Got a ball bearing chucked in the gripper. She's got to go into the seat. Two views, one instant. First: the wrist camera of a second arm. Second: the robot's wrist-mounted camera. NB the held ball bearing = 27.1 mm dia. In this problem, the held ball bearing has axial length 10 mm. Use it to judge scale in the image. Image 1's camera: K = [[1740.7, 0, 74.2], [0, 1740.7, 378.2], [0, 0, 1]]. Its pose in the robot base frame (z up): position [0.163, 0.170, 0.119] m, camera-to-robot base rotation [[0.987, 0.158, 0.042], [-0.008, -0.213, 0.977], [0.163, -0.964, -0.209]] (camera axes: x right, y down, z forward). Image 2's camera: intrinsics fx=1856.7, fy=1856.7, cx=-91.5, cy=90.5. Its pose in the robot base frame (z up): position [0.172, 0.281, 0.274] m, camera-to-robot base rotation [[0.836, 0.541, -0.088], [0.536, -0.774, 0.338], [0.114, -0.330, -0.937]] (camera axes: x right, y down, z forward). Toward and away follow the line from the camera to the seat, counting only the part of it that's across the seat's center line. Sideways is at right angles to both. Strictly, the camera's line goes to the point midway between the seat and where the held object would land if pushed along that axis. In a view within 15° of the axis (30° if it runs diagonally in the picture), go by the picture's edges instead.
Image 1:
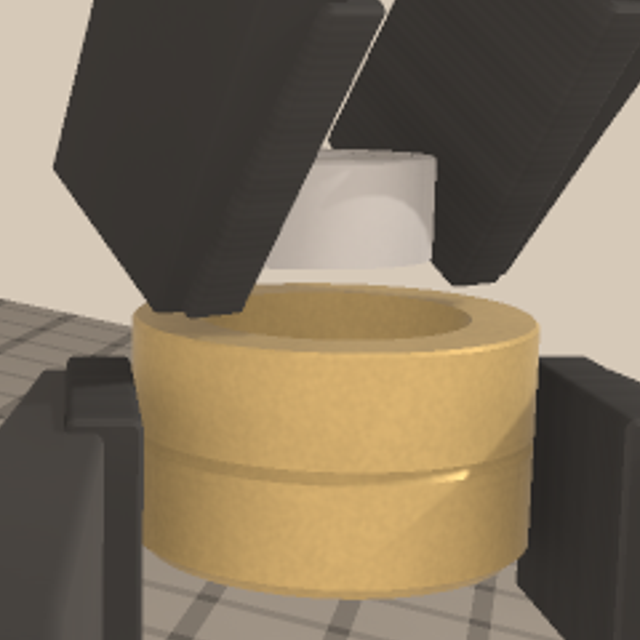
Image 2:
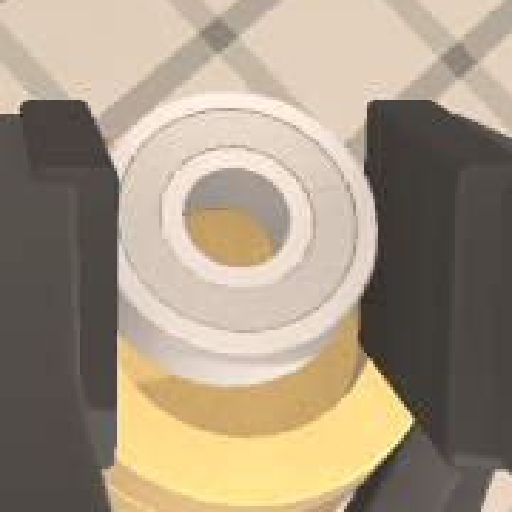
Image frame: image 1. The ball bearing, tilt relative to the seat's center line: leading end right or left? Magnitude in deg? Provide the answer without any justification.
0°
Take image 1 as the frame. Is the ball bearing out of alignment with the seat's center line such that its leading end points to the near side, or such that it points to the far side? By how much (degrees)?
near side, 2°
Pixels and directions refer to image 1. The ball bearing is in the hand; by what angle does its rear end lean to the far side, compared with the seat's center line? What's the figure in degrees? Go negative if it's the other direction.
2
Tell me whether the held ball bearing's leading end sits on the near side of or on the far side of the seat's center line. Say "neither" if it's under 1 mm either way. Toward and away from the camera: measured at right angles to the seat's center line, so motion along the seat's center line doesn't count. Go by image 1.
neither
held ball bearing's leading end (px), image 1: [297, 254]
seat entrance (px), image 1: [333, 314]
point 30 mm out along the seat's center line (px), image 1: [342, 16]
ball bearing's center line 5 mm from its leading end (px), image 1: [299, 205]
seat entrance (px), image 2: [238, 302]
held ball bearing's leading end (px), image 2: [220, 255]
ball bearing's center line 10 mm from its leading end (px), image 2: [236, 217]
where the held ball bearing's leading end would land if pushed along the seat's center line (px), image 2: [212, 274]
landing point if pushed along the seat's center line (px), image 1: [296, 312]
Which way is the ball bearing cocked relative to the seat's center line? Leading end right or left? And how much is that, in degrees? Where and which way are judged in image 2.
left, 1°
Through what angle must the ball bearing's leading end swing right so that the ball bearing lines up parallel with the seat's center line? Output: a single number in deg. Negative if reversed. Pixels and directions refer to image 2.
1
